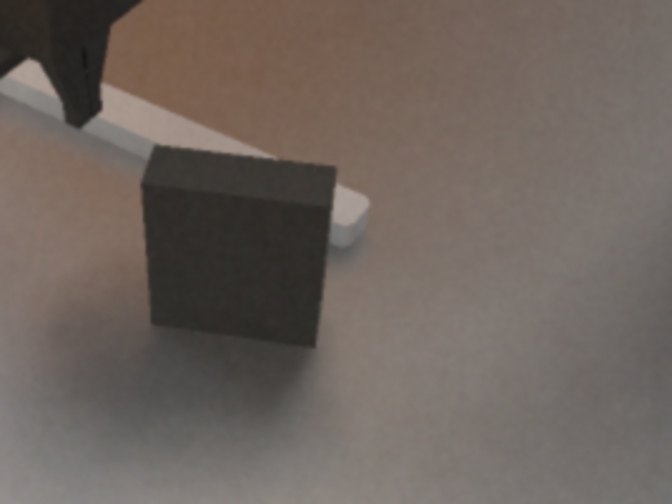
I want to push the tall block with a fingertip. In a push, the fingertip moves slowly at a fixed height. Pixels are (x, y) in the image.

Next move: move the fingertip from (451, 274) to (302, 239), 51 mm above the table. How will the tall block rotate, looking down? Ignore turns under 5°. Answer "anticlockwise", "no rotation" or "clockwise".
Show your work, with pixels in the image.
In the image, it goes mostly left.
The center of mass is at (238, 250). Projected to the push's height, it's at (238, 225).
The push's line passes through the center of mass.
Pushing left, through the center of mass, slides it with almost no turn.
Answer: no rotation
